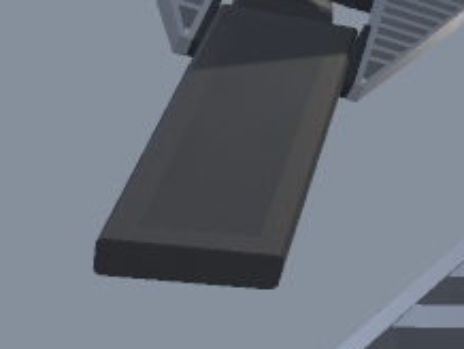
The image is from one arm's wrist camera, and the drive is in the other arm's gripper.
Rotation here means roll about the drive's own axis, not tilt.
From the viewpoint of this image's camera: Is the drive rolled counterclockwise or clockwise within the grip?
counterclockwise
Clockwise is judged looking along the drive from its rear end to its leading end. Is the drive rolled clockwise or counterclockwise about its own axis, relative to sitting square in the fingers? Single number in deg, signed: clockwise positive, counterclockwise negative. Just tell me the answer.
10
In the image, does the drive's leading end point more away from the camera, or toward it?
toward
